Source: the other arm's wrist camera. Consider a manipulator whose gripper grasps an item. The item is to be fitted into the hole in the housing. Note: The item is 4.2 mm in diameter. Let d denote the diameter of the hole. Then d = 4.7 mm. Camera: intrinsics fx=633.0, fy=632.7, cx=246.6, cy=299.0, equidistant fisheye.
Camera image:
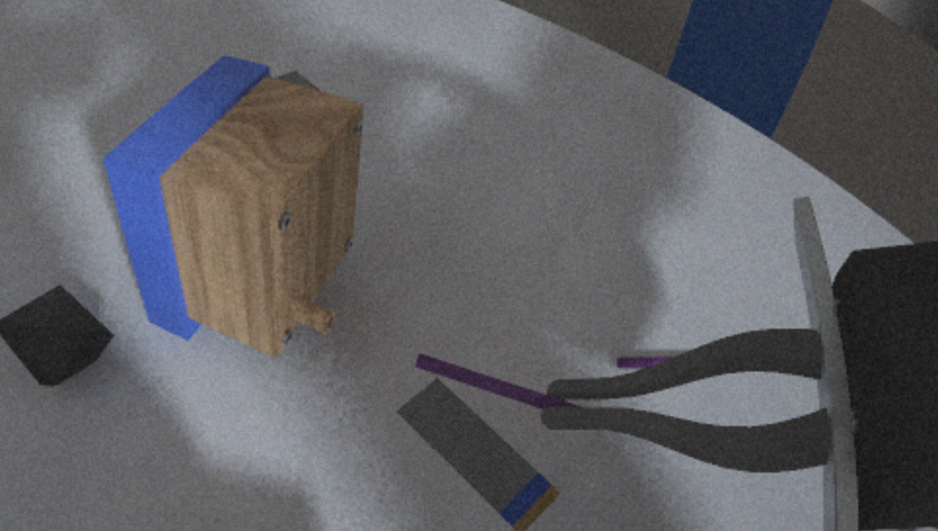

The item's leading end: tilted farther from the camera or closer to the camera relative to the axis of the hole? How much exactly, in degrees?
1° closer
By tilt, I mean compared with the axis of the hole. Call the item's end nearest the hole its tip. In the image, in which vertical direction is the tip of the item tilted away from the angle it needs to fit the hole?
Down
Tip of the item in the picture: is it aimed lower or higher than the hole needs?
lower
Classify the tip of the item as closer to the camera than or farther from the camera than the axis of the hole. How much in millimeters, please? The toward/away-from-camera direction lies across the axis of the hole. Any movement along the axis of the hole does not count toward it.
Unclear from this view: somewhere between 6 mm closer and 5 mm farther. I'd look again from closer, or from another side.
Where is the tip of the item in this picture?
(417, 359)
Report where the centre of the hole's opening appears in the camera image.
(329, 322)
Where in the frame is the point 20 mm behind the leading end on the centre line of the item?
(482, 381)
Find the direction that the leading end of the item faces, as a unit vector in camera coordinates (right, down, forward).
[-0.89, -0.30, 0.35]
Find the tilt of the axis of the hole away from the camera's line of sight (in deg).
76
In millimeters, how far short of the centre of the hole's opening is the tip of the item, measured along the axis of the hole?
29 mm
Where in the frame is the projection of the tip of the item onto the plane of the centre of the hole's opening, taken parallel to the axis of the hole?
(328, 321)
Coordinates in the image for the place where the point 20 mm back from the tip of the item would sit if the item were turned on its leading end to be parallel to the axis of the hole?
(480, 387)
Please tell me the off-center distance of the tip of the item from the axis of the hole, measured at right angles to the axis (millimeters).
3
